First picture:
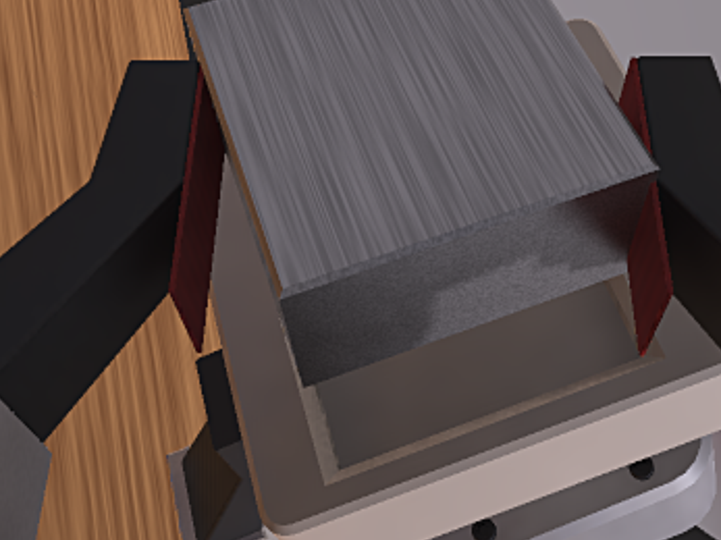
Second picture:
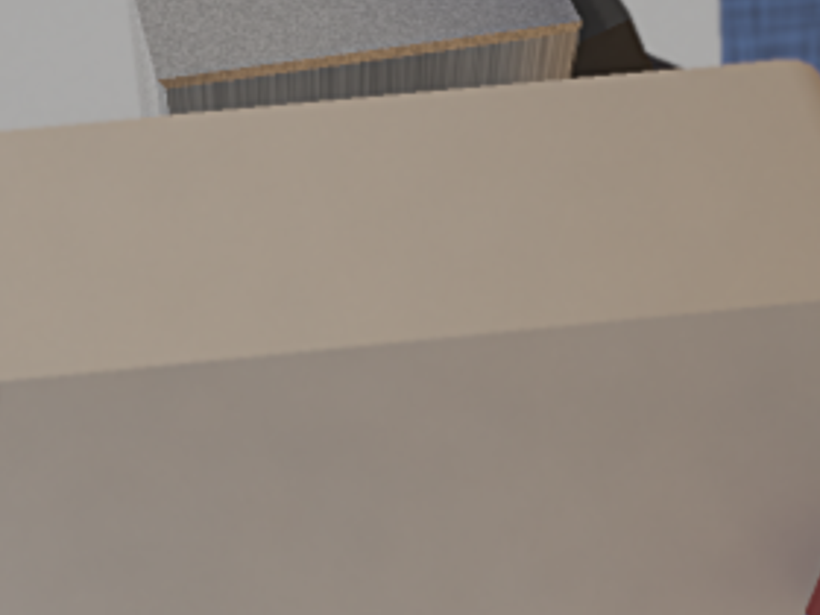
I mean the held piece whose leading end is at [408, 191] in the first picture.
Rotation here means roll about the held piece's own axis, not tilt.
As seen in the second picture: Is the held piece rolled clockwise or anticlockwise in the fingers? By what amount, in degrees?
clockwise, 20.7°
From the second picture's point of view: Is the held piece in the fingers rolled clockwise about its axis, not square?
yes
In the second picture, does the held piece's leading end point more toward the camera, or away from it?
toward
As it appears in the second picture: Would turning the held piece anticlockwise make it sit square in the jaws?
yes
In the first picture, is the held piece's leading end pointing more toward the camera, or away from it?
away
